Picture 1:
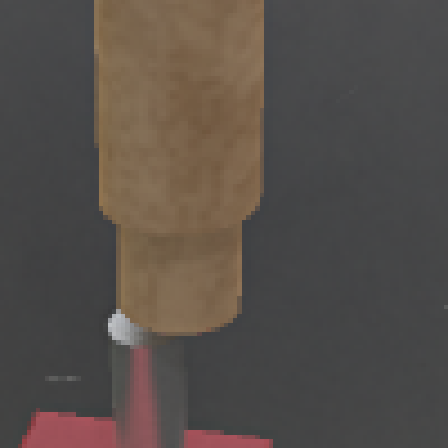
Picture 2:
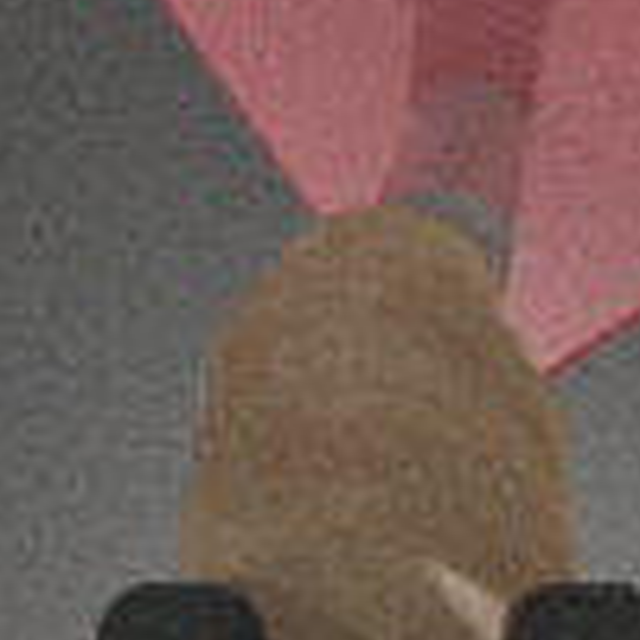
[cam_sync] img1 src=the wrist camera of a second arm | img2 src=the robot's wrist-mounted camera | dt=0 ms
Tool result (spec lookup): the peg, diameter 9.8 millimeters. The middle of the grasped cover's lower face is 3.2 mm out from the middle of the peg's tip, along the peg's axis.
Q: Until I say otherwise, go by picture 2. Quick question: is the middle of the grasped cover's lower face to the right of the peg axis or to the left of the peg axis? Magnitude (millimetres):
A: 2.6 mm left
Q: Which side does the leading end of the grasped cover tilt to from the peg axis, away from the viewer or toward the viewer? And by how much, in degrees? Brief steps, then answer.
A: If it were straight, the grasped cover would be seen about 18° from end-on
It's seen about 24° from end-on
Its tail end leans 24 - 18 = 6° away from the viewer, so its leading end points toward the viewer
Final answer: 6° toward
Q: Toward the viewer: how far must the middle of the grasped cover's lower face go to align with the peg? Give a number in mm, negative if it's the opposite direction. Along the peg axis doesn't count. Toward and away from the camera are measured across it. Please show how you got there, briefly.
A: Picture 2: leading end at (381, 316), peg at (437, 259)
Picture 1: leading end at (179, 306), peg at (145, 325)
Let g be the gap along the axis, d the offset away from picture 2's camera, and s the offset to the right in picture 2
s ≈ -2.6 mm
In picture 2 it looks 4.3 mm out along the axis: 0.29 g + 0.96 d + 0.02 s = 4.3
In picture 1 it looks 2.2 mm out along the axis: 0.8 g + 0.27 d + 0.53 s = 2.2
Solving: g = 3.3 mm, d = 3.5 mm
Final answer: 3.5
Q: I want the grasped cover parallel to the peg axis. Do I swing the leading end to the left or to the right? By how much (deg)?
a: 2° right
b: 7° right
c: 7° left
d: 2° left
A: b
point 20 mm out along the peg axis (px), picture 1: (140, 193)
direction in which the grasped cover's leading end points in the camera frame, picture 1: [0.04, 0.86, 0.51]
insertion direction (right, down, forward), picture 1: [0.07, 0.77, 0.63]
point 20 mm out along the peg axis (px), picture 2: (413, 357)
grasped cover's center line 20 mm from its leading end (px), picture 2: (381, 463)
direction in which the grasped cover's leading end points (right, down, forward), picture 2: [0.00, -0.21, 0.98]
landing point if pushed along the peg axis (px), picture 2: (385, 301)
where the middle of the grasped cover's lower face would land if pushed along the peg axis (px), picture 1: (180, 326)
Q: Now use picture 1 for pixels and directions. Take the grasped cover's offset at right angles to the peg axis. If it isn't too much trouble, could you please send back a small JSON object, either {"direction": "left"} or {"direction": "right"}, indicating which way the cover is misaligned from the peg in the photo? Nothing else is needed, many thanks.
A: {"direction": "right"}
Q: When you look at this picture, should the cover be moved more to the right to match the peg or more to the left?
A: left
